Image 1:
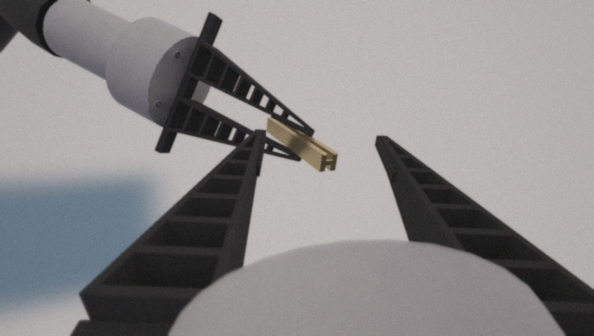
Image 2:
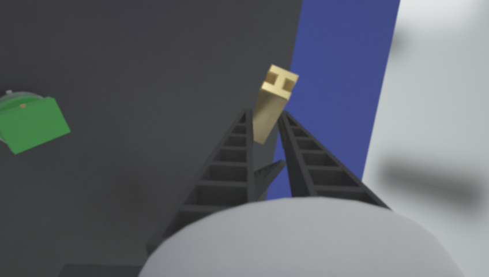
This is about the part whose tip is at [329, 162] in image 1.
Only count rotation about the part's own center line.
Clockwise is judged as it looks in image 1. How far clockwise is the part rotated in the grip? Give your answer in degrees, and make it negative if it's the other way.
-21.4

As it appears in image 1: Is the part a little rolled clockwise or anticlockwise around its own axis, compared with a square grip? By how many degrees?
Anticlockwise, 21.4 degrees

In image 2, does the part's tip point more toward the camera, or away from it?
Away

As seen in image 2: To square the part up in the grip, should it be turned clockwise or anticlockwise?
Anticlockwise

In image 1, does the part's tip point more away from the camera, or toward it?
Toward

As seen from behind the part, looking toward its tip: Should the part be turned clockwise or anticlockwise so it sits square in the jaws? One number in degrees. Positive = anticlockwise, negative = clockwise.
21.4
